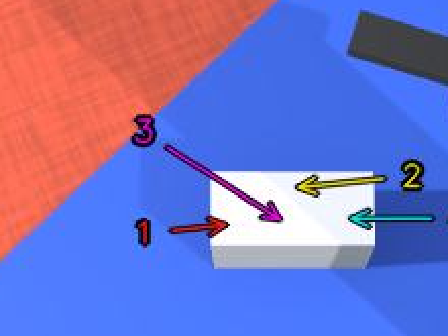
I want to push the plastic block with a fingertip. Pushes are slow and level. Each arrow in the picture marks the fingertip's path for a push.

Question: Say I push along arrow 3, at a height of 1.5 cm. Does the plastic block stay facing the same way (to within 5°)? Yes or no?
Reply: No
